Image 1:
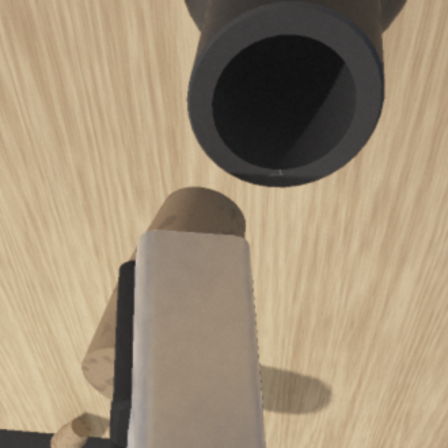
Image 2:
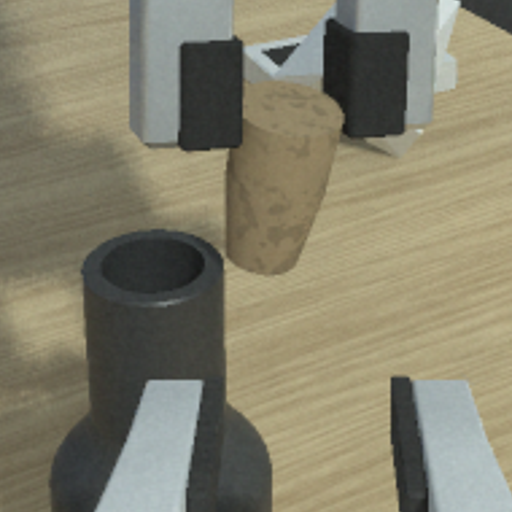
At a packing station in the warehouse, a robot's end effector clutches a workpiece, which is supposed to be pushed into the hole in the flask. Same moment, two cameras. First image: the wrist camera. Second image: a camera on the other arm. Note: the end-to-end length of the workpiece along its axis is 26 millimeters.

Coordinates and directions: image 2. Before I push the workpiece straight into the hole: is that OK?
No. Tilt the workpiece's rear end 9° left and 4° away from the camera, pivoting on its tip. Shift the workpiece 16.9 mm left and 1.8 mm away from the camera. Then push it straight in.
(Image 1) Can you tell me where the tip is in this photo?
(203, 219)
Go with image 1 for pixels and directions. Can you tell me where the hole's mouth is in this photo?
(282, 108)
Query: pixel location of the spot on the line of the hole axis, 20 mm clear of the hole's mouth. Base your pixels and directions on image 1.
(271, 226)
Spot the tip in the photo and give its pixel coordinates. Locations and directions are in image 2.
(261, 253)
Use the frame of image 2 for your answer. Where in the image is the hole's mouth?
(153, 264)
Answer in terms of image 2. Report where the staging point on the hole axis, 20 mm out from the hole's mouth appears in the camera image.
(148, 151)
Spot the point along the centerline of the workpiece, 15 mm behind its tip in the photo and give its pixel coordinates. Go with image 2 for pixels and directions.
(277, 172)
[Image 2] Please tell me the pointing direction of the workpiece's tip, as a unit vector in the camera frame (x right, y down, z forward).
[-0.17, 0.87, 0.47]
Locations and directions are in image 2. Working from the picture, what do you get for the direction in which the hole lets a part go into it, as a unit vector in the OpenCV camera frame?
[-0.01, 0.91, 0.42]
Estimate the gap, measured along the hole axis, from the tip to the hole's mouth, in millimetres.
2.6
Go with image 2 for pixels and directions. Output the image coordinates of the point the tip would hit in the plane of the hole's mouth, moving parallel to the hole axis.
(261, 267)
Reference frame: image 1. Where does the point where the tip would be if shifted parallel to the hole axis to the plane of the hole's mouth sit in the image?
(206, 207)
